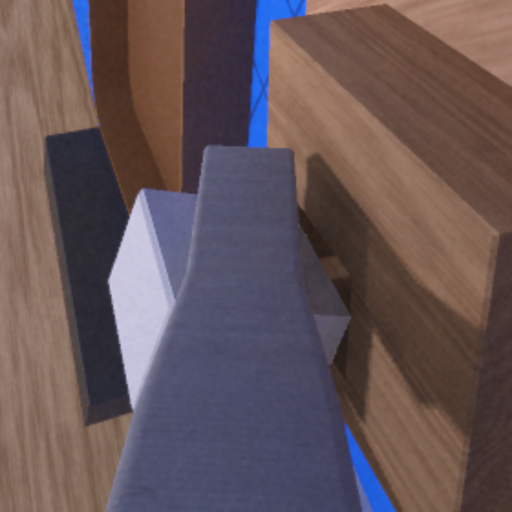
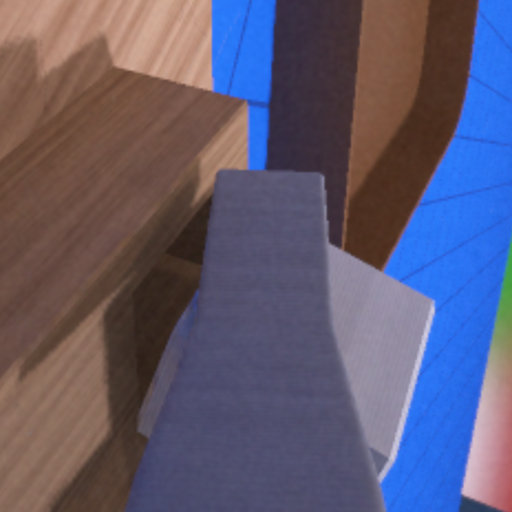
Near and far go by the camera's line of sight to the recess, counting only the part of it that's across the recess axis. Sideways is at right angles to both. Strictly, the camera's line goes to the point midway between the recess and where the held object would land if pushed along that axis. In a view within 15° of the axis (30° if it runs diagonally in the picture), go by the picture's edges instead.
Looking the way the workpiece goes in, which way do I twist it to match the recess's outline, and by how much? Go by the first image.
Counterclockwise, 2.1°

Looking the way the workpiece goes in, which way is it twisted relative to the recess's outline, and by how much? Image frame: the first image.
Clockwise, 2.1°

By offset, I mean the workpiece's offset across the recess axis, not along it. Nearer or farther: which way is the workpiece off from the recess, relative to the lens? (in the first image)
Nearer

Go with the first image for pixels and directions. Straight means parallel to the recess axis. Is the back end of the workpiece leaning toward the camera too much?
Yes

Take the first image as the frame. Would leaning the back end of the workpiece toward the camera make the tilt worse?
Yes

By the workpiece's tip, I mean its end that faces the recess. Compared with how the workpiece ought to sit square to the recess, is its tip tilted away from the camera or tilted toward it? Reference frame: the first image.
Away from the camera

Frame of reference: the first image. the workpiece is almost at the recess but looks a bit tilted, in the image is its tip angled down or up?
its tip is angled down.

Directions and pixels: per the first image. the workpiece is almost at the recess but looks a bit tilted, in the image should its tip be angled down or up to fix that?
its tip should be angled up.

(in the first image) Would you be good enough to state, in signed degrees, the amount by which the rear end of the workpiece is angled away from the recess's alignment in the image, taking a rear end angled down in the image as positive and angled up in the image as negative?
-15.4°

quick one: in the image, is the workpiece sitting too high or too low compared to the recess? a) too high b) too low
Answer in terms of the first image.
b
